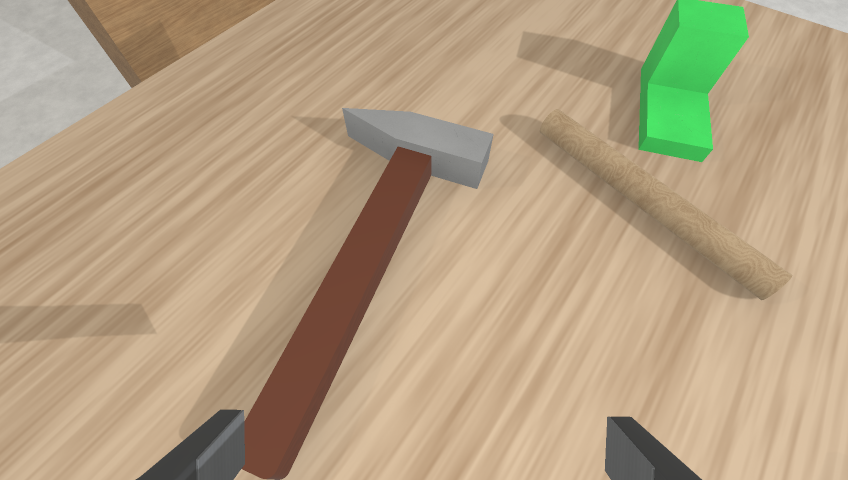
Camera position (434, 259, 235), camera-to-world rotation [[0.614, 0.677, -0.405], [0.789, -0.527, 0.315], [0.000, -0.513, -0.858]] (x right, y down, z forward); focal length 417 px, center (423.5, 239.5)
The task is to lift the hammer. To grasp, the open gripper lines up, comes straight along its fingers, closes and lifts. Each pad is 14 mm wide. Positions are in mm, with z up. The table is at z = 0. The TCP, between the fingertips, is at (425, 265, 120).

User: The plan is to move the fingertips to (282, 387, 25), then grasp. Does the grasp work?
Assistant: No

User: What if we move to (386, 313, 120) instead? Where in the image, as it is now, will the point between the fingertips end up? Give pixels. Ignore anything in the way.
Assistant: (465, 233)

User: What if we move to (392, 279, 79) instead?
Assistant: (398, 349)

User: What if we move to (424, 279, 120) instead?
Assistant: (461, 400)
